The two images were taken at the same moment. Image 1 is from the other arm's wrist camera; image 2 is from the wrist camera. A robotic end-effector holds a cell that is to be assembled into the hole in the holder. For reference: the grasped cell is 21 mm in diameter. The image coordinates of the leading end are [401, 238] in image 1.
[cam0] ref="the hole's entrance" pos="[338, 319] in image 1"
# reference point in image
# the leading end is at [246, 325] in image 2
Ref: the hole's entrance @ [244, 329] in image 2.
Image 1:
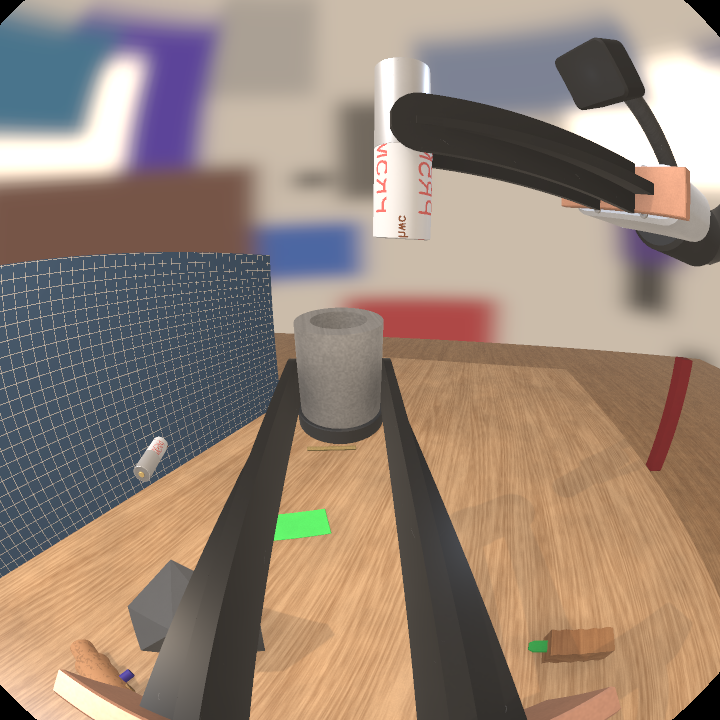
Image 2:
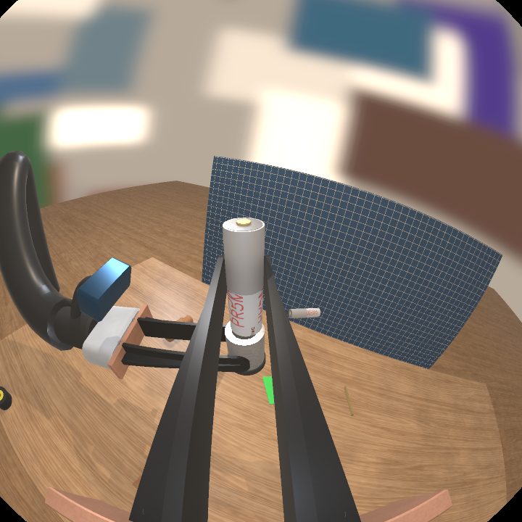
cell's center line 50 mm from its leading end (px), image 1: [403, 112]
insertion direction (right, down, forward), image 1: [0.00, 0.91, 0.41]
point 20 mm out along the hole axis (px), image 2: [243, 312]
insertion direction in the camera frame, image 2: [0.01, 0.88, 0.47]
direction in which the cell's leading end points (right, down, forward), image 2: [-0.01, 0.88, 0.48]
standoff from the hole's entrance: 29.8 mm
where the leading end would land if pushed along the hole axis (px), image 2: [247, 352]
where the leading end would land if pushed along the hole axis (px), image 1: [398, 315]
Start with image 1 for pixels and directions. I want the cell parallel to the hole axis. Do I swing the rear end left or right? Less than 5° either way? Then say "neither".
neither
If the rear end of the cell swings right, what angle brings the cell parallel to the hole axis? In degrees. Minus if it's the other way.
-1
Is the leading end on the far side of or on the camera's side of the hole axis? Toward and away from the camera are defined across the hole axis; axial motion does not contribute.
far side
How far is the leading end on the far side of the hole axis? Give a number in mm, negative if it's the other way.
5.8
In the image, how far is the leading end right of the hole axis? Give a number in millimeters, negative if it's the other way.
22.9
